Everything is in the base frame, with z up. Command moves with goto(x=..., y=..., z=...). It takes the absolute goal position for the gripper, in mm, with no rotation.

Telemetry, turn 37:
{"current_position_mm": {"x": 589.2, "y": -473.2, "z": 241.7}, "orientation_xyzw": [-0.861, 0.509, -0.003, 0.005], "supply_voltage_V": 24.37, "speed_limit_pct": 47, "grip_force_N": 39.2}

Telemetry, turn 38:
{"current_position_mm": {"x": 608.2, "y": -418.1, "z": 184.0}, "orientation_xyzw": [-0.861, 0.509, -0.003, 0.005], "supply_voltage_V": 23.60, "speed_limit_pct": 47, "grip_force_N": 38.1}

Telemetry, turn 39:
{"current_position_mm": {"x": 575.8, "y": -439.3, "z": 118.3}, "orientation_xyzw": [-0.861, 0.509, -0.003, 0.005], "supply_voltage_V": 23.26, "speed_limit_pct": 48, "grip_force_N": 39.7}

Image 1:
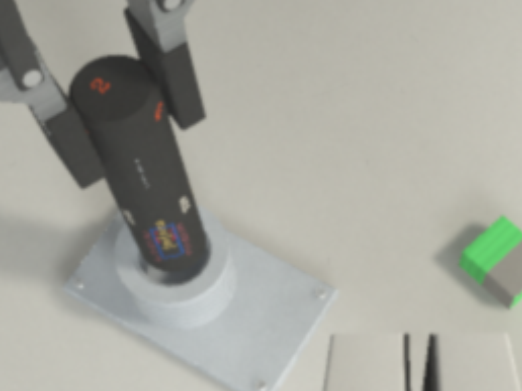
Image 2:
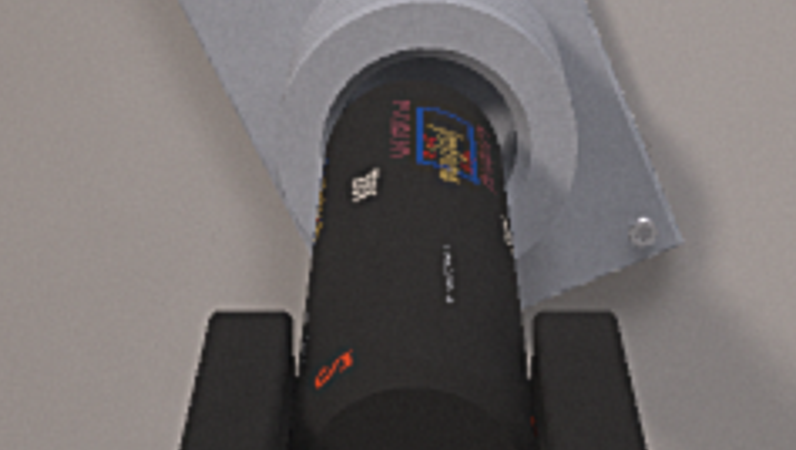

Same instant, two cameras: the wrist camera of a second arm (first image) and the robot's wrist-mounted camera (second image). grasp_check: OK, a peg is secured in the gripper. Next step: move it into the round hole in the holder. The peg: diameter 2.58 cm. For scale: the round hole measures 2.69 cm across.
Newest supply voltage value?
23.26 V
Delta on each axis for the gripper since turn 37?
{"x": -13.4, "y": 33.9, "z": -123.4}
